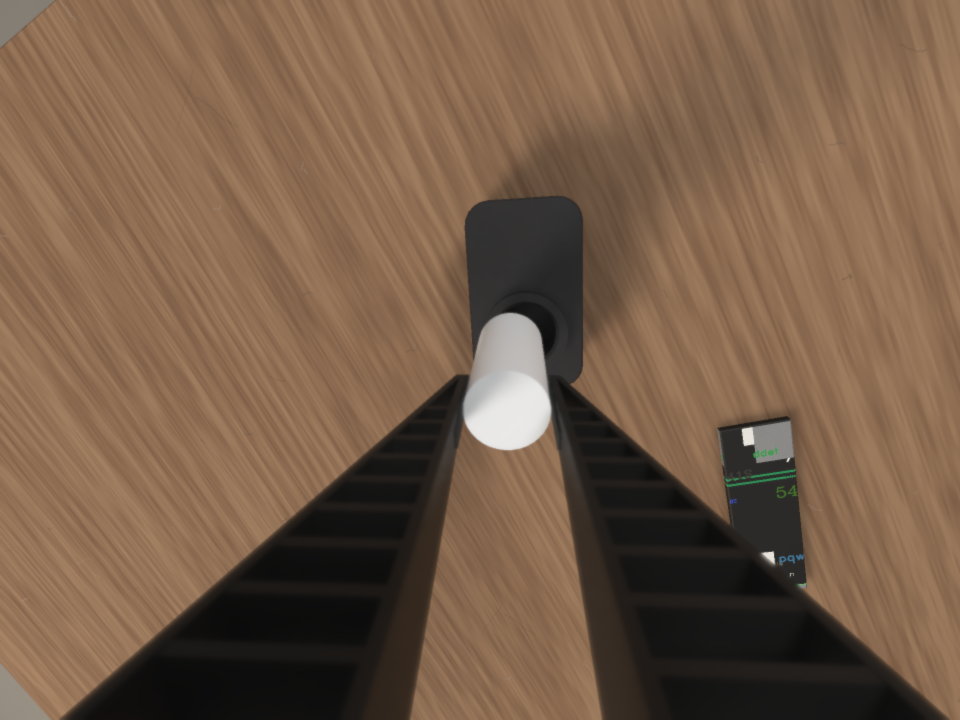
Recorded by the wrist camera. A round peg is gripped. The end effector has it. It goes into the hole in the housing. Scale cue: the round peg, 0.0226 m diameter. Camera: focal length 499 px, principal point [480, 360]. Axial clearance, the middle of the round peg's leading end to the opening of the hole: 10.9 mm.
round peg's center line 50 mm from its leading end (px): [507, 402]
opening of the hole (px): [525, 334]
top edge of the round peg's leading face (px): [510, 313]
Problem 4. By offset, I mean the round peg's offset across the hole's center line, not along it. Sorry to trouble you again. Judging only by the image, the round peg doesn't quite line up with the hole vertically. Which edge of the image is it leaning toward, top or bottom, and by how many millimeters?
Bottom, 1 mm
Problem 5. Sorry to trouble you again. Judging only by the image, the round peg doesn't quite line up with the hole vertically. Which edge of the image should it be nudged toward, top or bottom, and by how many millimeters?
Top, 1 mm
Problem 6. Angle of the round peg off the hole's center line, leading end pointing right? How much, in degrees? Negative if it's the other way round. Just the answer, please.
-3
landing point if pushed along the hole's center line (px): [512, 335]
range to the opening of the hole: 19.1 cm
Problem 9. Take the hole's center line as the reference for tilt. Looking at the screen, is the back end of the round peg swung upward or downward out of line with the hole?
downward
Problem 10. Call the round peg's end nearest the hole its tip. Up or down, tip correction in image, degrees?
Down 3°
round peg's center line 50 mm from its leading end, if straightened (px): [498, 391]
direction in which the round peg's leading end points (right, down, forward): [0.07, -0.35, 0.94]
